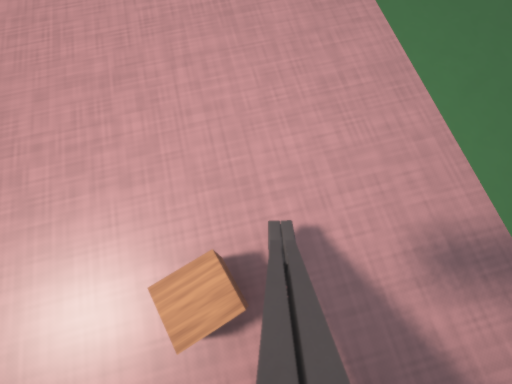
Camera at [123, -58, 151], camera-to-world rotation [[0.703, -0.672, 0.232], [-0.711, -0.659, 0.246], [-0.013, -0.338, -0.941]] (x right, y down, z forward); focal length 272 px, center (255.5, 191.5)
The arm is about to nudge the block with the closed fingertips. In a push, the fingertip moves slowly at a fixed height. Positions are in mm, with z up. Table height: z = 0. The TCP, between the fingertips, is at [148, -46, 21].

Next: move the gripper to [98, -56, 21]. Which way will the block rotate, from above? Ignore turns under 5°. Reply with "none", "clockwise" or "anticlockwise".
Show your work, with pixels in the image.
The push goes from [279, 231] to [216, 331].
In the image, it goes mostly down.
The center of mass is at [203, 297].
The push's line passes right of the center of mass.
Pushing down, right of the center of mass, turns it clockwise.
Answer: clockwise
